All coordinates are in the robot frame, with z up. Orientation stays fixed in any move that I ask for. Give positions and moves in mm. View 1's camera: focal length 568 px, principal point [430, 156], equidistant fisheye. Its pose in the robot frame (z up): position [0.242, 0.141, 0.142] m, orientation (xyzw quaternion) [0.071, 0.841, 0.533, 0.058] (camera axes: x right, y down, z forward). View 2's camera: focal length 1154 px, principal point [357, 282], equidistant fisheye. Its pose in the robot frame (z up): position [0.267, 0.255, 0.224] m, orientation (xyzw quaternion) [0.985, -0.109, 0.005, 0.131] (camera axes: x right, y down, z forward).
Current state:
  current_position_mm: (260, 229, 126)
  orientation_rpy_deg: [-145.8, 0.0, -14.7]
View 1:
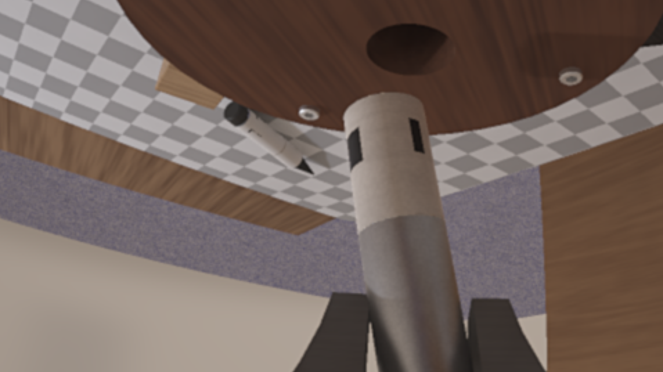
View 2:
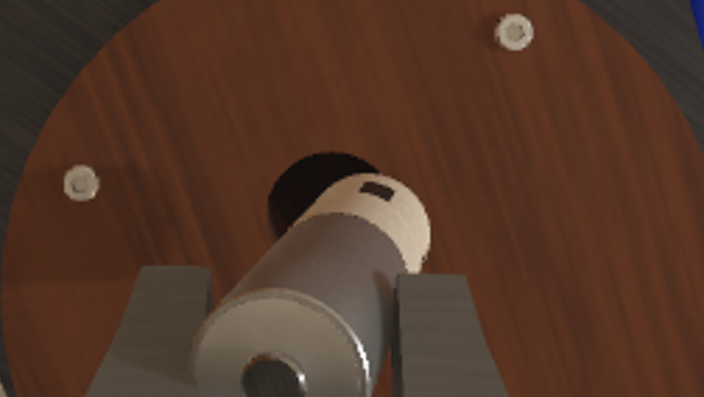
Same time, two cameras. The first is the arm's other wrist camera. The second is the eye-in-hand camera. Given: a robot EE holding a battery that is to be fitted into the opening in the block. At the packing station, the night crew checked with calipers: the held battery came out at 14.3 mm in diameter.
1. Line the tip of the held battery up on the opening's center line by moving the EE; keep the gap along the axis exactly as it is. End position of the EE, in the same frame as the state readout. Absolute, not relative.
(256, 229, 126)
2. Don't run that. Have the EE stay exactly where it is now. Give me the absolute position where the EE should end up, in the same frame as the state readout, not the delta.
(260, 229, 126)
